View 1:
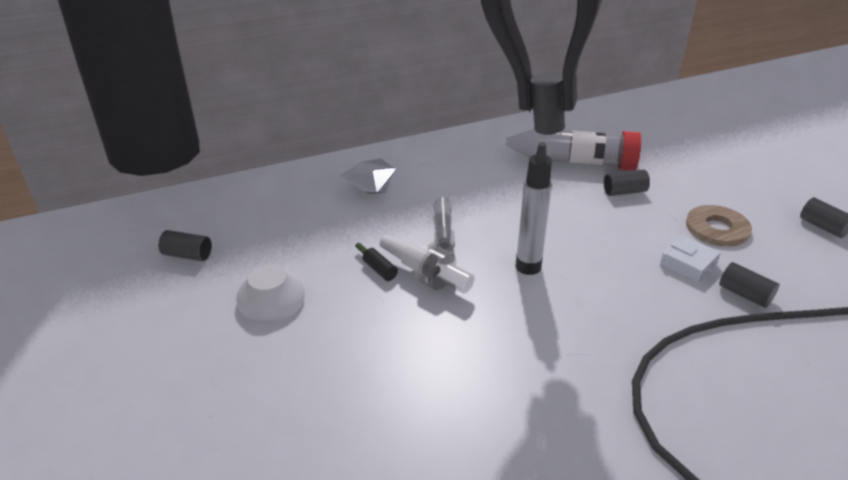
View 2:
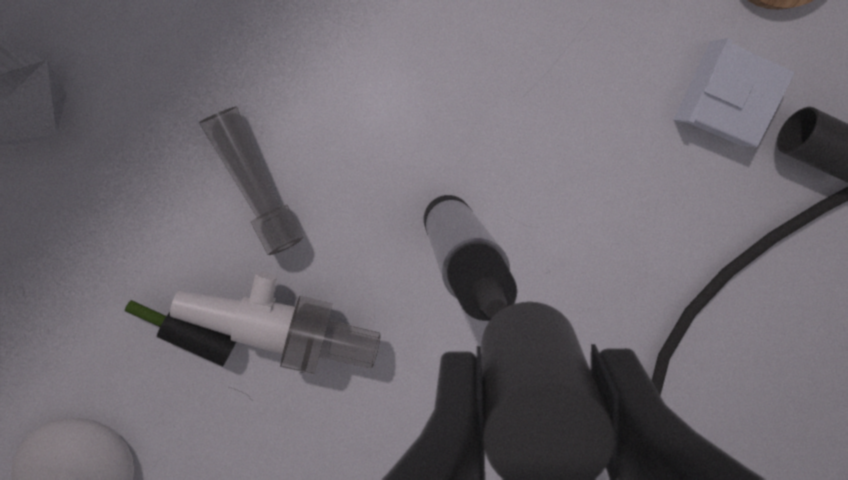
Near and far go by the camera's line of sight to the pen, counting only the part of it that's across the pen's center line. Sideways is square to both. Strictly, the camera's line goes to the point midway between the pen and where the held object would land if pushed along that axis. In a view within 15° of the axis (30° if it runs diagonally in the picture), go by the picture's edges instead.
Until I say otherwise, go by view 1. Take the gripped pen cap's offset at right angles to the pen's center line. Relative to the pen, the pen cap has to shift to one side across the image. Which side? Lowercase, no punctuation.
left
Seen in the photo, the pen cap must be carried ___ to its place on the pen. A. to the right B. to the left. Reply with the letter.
B
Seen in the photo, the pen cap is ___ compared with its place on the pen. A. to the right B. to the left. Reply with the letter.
A
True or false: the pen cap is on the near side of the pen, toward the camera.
True
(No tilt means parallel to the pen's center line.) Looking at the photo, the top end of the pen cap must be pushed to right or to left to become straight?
right
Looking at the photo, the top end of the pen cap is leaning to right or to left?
left
